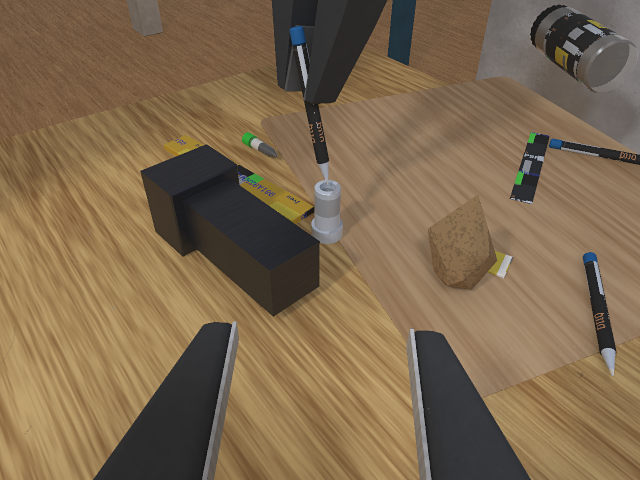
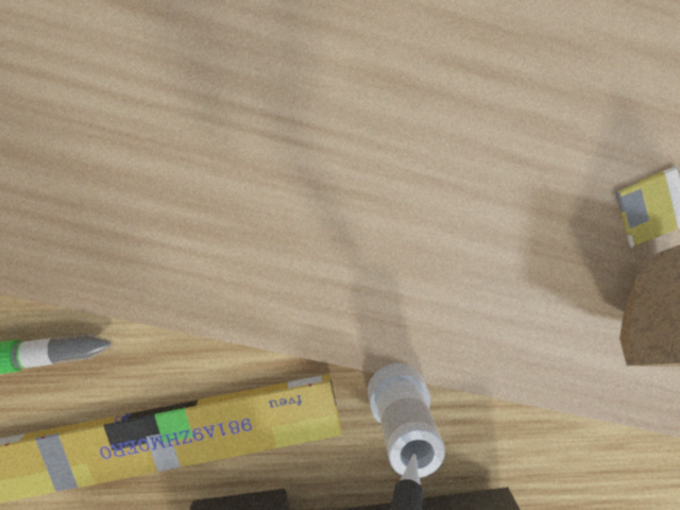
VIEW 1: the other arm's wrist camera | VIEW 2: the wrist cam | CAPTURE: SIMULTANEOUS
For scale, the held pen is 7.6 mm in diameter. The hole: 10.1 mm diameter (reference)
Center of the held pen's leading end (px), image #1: [327, 184]
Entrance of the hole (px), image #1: [327, 186]
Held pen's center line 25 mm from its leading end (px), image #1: [319, 145]
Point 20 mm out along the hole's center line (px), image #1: [328, 158]
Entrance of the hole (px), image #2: [417, 454]
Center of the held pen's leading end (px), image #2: [414, 455]
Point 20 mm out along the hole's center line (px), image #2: [432, 503]
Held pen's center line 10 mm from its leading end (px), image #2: [410, 478]
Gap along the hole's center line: 1 mm
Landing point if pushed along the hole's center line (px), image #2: [413, 452]
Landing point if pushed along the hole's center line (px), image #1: [327, 185]
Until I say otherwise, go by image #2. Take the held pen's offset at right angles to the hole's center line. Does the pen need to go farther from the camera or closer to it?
Farther from the camera, by 1 mm.
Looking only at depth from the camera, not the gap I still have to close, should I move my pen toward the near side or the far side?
Toward the far side.
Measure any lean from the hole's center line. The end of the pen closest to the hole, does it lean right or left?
It leans right.
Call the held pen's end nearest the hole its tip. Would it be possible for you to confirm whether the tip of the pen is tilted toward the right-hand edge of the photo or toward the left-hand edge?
It is tilted toward the right-hand edge.
